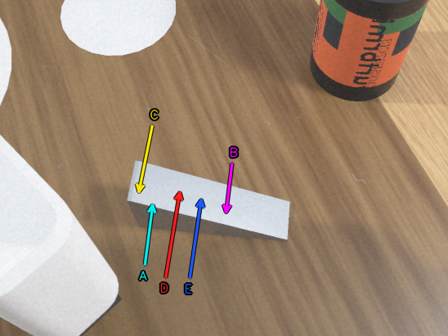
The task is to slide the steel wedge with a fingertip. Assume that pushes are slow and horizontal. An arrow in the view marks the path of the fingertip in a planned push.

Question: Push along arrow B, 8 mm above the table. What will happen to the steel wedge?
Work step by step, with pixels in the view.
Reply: The push goes from (232, 163) to (226, 212).
In the view, it goes mostly down.
The center of mass is at (192, 204).
The push's line passes right of the center of mass.
Pushing down, right of the center of mass, turns it clockwise.
Answer: It slides, and turns clockwise by about 35° (seen from above).
